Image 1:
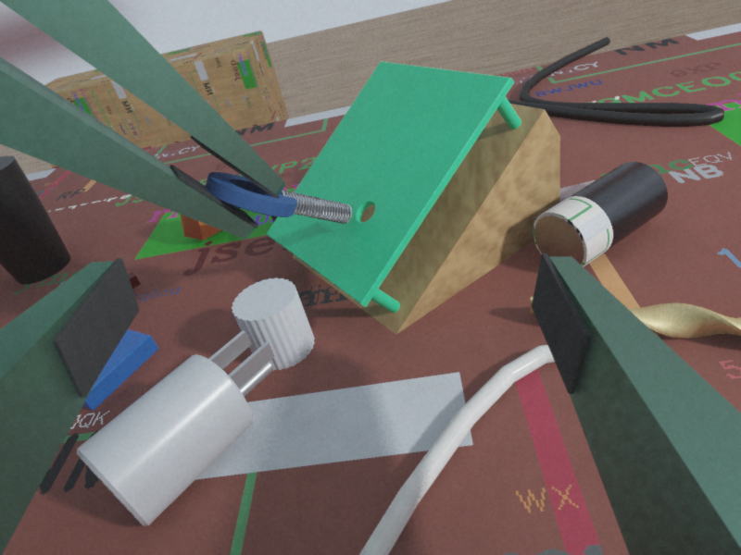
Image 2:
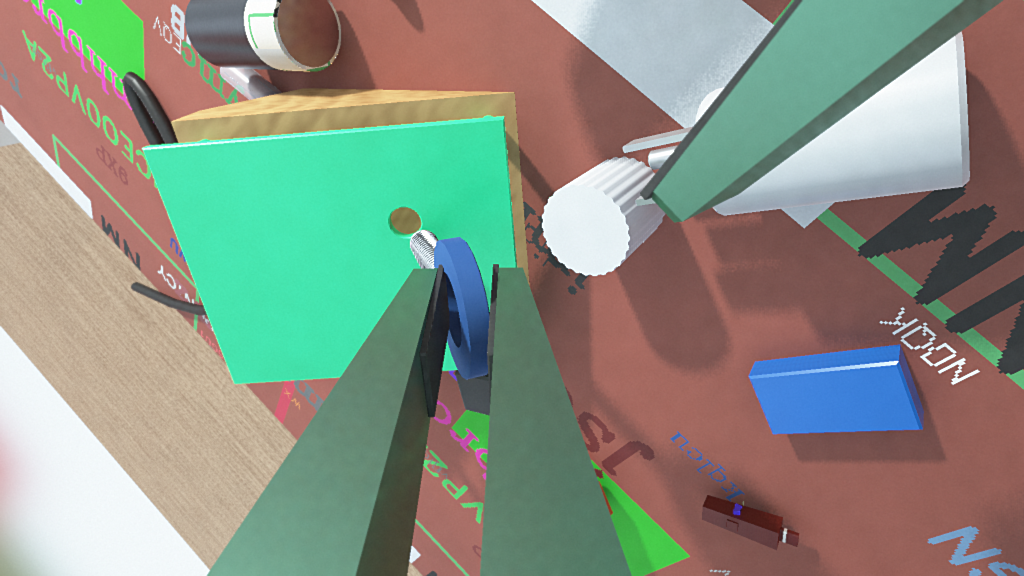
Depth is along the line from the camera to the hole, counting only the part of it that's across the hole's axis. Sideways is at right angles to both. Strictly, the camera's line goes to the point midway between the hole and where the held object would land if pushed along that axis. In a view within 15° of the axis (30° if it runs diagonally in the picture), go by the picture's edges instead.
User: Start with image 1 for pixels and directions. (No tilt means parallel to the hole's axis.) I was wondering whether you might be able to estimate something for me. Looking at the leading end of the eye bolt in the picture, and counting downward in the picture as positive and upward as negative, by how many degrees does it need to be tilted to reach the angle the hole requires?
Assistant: +20°

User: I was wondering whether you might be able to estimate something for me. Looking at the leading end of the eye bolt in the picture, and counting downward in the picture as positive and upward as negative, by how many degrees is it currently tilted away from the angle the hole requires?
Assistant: -20°

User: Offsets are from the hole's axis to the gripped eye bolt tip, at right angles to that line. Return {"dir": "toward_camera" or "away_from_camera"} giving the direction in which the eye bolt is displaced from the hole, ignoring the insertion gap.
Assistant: {"dir": "away_from_camera"}

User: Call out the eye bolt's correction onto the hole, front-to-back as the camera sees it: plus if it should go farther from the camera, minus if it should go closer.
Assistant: -4 mm

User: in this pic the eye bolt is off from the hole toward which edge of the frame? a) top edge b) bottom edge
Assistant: b
